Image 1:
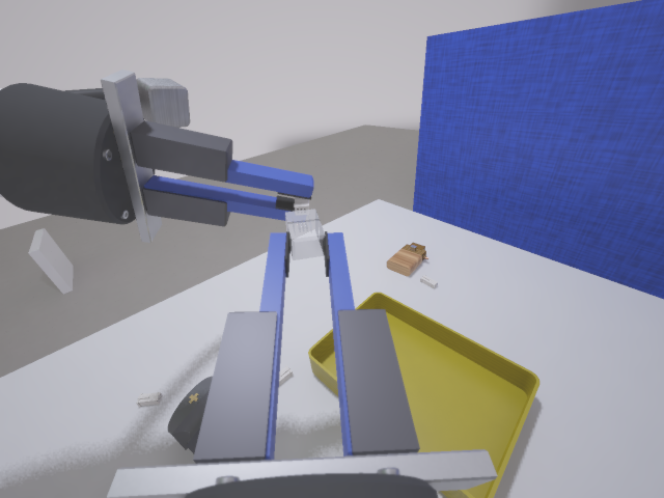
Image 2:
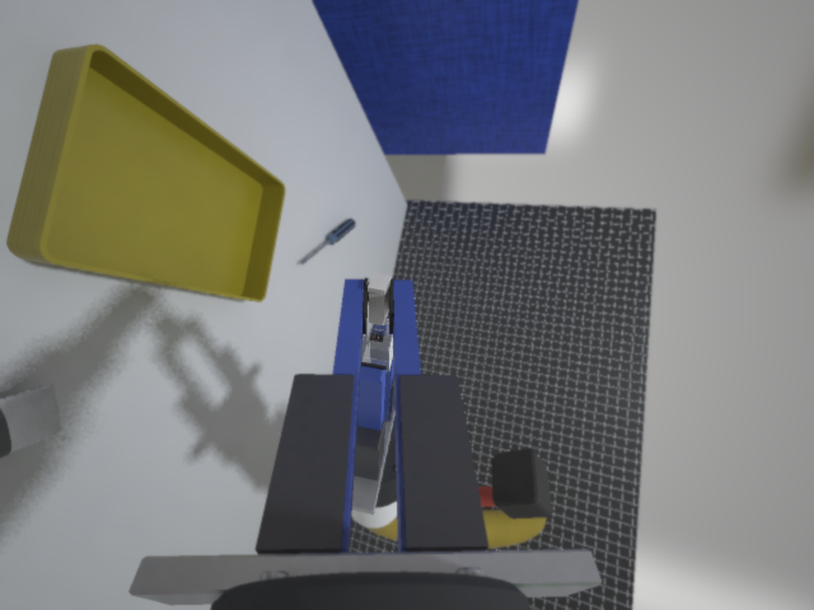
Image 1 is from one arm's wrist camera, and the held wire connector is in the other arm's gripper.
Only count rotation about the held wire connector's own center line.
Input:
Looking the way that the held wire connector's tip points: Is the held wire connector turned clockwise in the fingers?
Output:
yes
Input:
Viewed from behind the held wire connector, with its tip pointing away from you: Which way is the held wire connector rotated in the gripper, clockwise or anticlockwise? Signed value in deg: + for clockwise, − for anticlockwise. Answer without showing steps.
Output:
15
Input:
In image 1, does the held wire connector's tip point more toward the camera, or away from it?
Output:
toward
